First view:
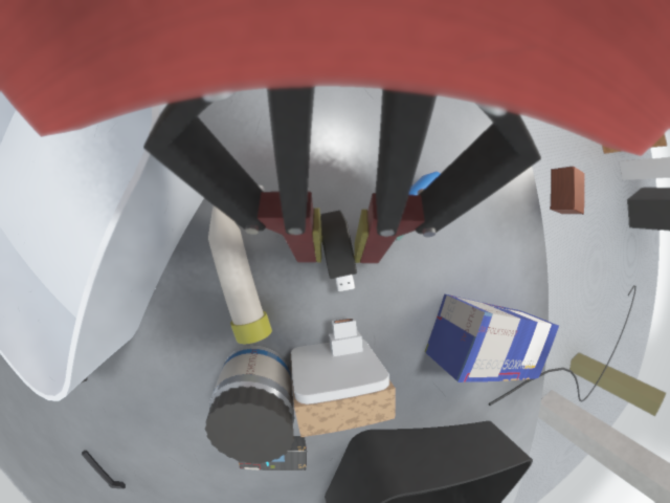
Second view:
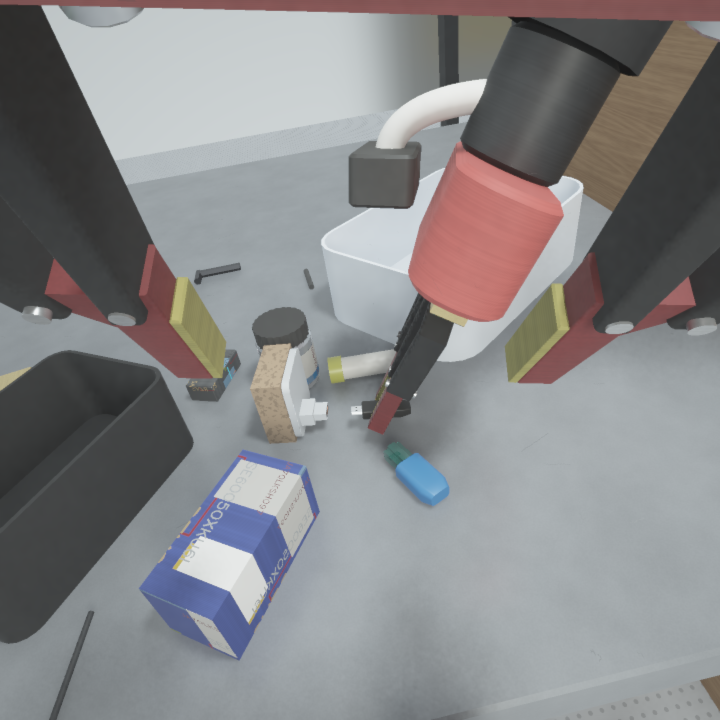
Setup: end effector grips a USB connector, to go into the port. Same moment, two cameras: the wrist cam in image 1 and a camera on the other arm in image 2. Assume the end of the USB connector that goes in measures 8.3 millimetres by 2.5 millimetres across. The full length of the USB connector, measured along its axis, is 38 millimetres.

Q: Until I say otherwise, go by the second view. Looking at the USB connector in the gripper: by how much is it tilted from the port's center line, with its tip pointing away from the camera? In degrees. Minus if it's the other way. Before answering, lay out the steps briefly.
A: If it were straight, the USB connector would be seen about 82° from end-on
It's seen about 90° from end-on
Its back end leans 90 - 82 = 8° away from the camera, so its tip points toward the camera
=> -8
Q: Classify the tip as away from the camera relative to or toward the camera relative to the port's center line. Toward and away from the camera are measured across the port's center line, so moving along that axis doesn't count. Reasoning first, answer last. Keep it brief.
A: The second view: tip at (351, 410), port at (327, 410)
The first view: tip at (346, 289), port at (343, 320)
Let g be the gap along the axis, d the offset away from the second view's camera, and s the offset downward in the second view
s ≈ 1.1 mm
In the second view it looks 15.2 mm out along the axis: 0.98 g + 0.18 d = 15.2
In the first view it looks 2.6 mm across the axis (right is positive): -0.83 d + 0.55 s = 2.6
Solving: g = 16.0 mm, d = -2.4 mm
=> Toward
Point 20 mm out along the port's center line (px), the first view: (340, 282)
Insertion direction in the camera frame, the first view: [0.09, 0.99, 0.12]
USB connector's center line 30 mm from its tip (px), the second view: (398, 408)
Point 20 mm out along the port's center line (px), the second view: (357, 408)
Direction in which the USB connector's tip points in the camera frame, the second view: [-1.00, 0.06, -0.02]
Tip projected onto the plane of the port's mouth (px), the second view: (326, 412)
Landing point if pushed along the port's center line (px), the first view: (348, 320)
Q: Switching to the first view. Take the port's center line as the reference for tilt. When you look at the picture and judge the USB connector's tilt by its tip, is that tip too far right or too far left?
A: The tip is too far right.
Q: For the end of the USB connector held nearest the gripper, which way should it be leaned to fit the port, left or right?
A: right
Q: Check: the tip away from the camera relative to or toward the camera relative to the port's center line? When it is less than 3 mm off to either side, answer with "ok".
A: ok
